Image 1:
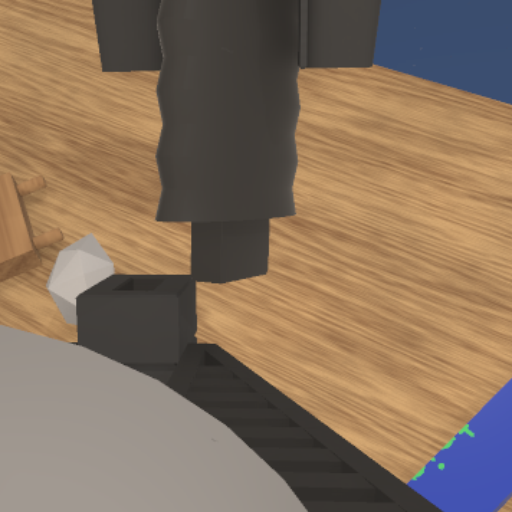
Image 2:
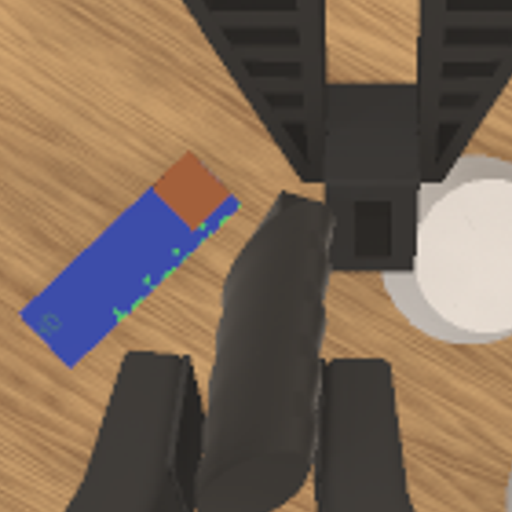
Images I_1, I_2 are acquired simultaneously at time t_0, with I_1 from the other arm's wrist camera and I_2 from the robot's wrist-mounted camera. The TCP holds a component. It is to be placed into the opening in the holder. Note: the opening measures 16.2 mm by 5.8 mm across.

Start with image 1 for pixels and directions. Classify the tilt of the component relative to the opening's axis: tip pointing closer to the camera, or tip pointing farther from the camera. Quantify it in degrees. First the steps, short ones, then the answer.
If it were straight, the component would be seen about 83° from end-on
It's seen about 83° from end-on
Its tail end leans 83 - 83 = 0°
Answer: 0°
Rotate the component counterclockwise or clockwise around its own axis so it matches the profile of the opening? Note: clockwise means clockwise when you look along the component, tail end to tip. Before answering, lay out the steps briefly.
Across its tip, its midline runs from (216, 276) to (244, 278)
Matched to the opening, that would run from (214, 276) to (246, 278)
So it's rolled about 25° clockwise
Answer: Counterclockwise
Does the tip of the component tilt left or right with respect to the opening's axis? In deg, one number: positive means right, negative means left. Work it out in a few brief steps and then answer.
Tip at (230, 277)
30 mm back along its center line: (236, 74)
If it were straight, that would be at (229, 74)
The difference has a component of 6.4 px right
At about 6.79 px/mm, that's 6.4 / 6.79 = 0.9 mm
Its tail end leans asin(0.9 / 30) = 2° that way, so its tip points left
Answer: -2
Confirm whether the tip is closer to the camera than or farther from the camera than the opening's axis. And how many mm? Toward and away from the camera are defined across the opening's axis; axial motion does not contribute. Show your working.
Image 1: tip at (230, 277), opening at (141, 283)
Image 2: tip at (279, 219), opening at (371, 231)
Let g be the gap along the axis, d the offset away from image 1's camera, and s the offset to the right in image 1
s ≈ 14.2 mm
In image 1 it looks 0.7 mm out along the axis: 0.99 g + 0.13 d - 0.01 s = 0.7
In image 2 it looks -1.8 mm out along the axis: 0.81 g + 0.58 d + 0.07 s = -1.8
Solving: g = 1.8 mm, d = -7.4 mm
Answer: 7.4 mm closer
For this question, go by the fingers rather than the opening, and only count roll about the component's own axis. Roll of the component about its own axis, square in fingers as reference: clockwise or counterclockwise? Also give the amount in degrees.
25° clockwise
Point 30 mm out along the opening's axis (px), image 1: (136, 91)
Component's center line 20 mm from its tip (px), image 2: (267, 324)
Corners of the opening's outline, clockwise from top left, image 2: (353, 202), (389, 202), (388, 258), (355, 258)
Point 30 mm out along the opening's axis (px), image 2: (371, 390)
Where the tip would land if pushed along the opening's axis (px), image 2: (280, 210)
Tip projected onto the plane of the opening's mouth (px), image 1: (230, 288)
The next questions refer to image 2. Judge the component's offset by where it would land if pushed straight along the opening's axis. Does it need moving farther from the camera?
Yes.
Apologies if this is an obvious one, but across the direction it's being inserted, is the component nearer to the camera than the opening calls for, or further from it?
nearer
